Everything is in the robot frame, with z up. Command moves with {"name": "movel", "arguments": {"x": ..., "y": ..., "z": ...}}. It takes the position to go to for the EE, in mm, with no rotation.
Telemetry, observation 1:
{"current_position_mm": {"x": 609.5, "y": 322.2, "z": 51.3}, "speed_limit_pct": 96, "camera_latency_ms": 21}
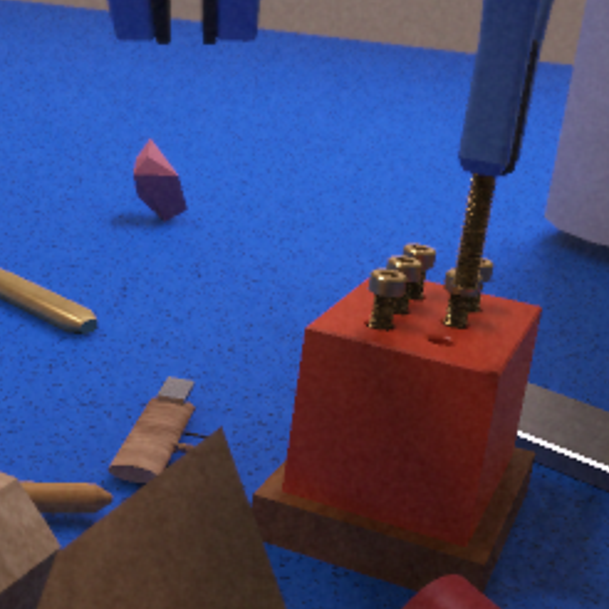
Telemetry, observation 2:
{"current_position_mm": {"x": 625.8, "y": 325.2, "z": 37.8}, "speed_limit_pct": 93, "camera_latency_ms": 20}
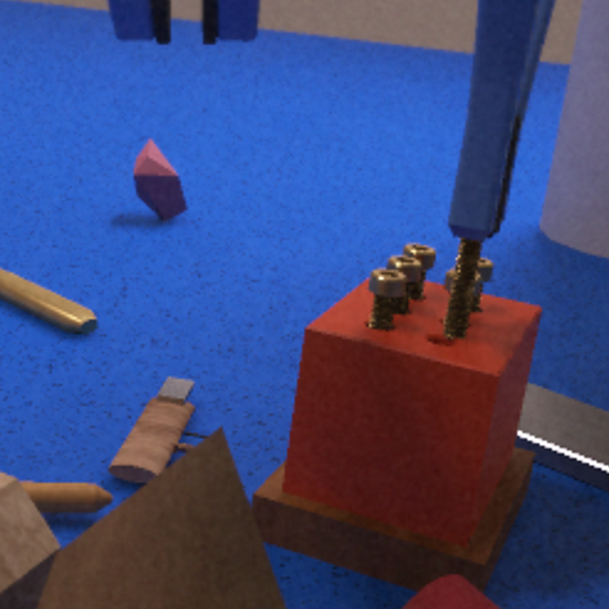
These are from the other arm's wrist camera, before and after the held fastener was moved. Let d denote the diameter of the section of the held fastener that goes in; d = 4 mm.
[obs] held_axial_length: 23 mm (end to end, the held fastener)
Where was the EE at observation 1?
{"x": 609.5, "y": 322.2, "z": 51.3}

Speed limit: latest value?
93%

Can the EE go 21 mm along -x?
{"name": "movel", "arguments": {"x": 604.8, "y": 325.2, "z": 37.8}}
